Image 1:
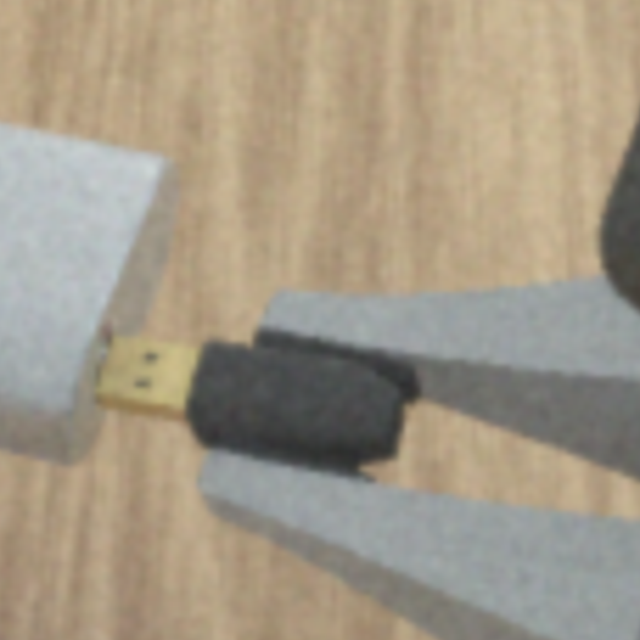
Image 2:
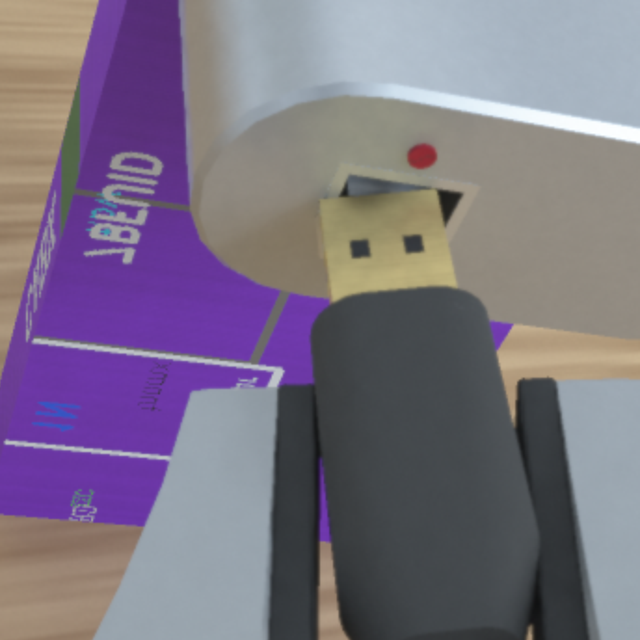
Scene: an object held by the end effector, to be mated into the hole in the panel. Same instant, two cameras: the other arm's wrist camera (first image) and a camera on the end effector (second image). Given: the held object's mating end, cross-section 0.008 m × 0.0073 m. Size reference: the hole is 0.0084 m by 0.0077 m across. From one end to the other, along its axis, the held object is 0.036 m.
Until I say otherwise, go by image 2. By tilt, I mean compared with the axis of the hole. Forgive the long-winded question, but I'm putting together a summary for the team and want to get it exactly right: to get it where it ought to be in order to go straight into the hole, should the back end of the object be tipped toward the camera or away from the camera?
Away
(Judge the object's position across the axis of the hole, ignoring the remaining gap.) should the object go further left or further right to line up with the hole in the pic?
further right
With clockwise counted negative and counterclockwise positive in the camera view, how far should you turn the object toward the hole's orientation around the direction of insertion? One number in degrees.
-20°
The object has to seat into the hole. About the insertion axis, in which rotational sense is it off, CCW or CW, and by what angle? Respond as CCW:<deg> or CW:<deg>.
CCW:20
